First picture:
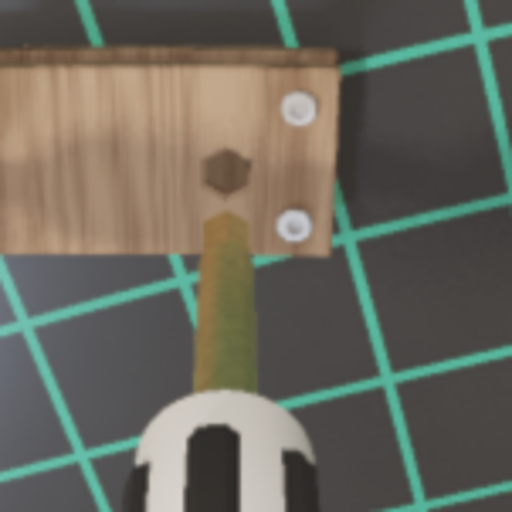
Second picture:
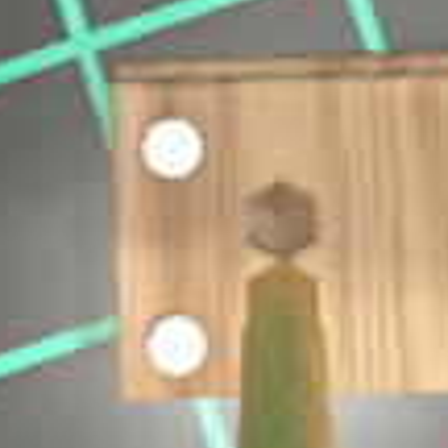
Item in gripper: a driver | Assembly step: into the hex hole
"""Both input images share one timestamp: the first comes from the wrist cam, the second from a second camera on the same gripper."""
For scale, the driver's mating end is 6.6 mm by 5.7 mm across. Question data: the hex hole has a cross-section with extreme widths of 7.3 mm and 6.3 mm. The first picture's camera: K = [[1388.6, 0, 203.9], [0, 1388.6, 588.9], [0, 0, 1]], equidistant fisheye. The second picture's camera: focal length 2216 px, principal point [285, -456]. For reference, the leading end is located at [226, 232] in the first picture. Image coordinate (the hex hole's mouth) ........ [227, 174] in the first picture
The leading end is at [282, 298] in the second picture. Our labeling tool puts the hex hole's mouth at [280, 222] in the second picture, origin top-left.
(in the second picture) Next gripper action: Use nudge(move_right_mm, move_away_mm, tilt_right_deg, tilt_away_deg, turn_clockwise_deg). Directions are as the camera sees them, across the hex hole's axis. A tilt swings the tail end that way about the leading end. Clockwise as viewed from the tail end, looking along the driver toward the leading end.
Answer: nudge(0.0, -0.1, 0, 0, 0)
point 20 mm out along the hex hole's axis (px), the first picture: [226, 232]
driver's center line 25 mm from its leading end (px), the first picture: [225, 325]
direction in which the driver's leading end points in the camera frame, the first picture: [0.02, -0.63, 0.77]
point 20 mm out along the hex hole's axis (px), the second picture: [282, 296]
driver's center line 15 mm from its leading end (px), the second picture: [283, 365]
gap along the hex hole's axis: 2.01 cm
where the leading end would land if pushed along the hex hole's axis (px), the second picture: [280, 223]
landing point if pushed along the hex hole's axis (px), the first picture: [227, 173]
